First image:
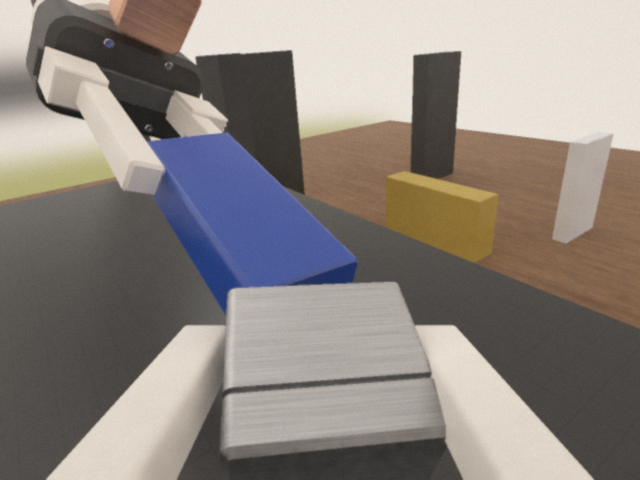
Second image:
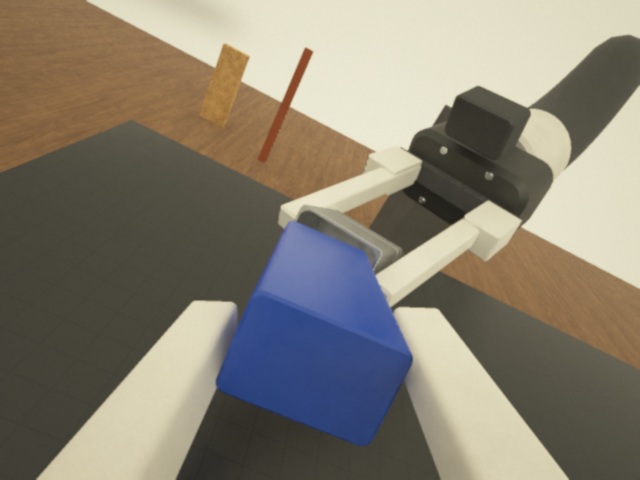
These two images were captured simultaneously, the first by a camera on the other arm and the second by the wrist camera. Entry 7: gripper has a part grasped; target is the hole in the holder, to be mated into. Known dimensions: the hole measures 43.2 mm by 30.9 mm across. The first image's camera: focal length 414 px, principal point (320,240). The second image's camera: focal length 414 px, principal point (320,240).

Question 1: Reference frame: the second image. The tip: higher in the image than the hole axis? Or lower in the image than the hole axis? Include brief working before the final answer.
Tip at (317,261), hole at (324,257)
Gap along the axis ≈ 9.1 mm
Pushed straight in, it lands at (325,260)
Its miss has a component of 3.2 px toward the bottom of the picture
Scale that way ≈ 2.14 px/mm
Offset = 3.2 / 2.14 = 1.5 mm
Final answer: Lower

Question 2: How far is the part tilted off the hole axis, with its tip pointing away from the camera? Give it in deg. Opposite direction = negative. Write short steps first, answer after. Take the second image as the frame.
Tip at (317,261)
50 mm back along its center line: (316,299)
If it were straight, that would be at (256,268)
The difference has a component of 48.7 px nearer to the camera
At about 2.64 px/mm, that's 48.7 / 2.64 = 18.4 mm
Its back end leans asin(18.4 / 50) = 22° that way, so its tip points further from the camera
Final answer: 22

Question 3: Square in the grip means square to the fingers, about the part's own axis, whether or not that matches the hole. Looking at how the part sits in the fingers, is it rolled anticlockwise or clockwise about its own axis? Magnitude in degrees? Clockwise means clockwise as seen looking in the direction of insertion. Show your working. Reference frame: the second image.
Across its tip, its midline runs from (279,245) to (354,277)
Square in the fingers, that would run from (276,260) to (357,262)
So it's rolled about 22° clockwise
Final answer: Clockwise, 22°

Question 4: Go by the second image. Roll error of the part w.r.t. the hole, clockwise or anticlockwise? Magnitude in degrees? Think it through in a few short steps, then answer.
Across its tip, its midline runs from (279,245) to (354,277)
Matched to the hole, that would run from (281,242) to (352,279)
So it's rolled about 4° anticlockwise
Final answer: Anticlockwise, 4°

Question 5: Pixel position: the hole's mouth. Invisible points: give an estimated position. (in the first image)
(312,326)

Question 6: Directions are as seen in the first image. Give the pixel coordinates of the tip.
(305,305)

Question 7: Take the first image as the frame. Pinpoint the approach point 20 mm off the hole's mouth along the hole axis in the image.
(304,278)

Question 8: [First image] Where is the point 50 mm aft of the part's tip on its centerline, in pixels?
(235,218)

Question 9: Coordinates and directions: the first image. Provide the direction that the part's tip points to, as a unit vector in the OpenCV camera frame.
[0.56, 0.57, -0.61]

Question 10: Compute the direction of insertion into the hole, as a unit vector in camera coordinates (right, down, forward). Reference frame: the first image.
[0.14, 0.62, -0.77]

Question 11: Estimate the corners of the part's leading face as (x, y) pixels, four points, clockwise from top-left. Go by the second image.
(290,220), (365,253), (343,300), (269,269)

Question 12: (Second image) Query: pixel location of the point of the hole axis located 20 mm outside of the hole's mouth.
(306,259)

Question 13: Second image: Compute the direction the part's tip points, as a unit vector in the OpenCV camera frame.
[0.00, -0.20, 0.98]

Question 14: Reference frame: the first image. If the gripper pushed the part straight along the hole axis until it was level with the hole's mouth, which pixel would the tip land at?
(308,328)

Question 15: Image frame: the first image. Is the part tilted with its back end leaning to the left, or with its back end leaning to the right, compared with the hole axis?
Left

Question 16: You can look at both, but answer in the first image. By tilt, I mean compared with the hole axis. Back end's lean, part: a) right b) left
b
